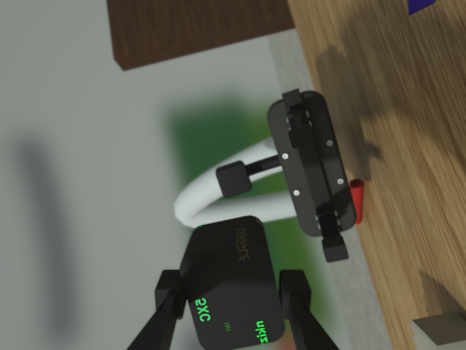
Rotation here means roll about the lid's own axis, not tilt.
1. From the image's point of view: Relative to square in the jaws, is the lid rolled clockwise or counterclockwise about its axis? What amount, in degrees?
13° counterclockwise
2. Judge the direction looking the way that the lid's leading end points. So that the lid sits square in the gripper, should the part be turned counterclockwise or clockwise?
clockwise
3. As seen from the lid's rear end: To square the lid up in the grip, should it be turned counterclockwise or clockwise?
clockwise
